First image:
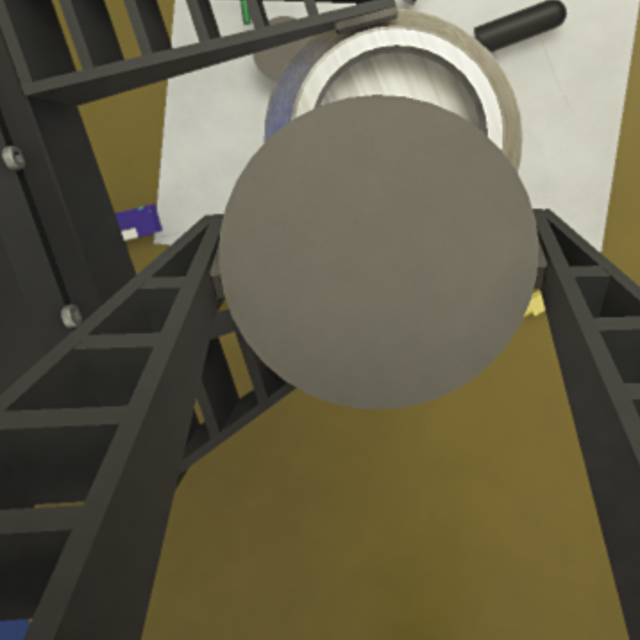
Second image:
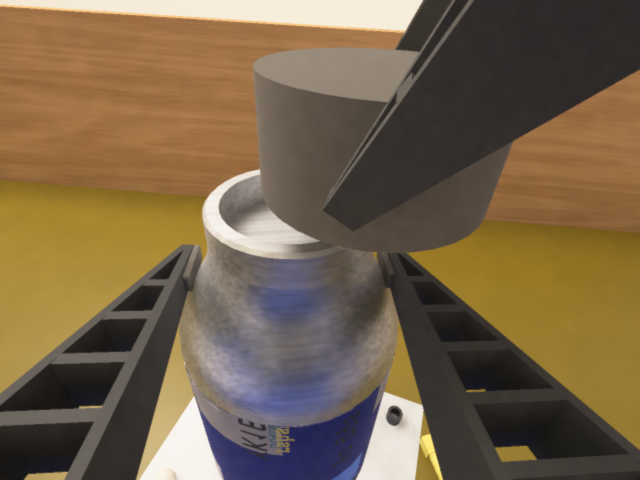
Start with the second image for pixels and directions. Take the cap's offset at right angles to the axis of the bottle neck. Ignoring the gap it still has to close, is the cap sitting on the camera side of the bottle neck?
Yes

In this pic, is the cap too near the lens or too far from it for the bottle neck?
Too near

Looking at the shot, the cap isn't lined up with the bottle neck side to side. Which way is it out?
Right

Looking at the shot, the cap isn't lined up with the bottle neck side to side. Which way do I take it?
Left

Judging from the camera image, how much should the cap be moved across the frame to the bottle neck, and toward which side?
18 mm toward the left
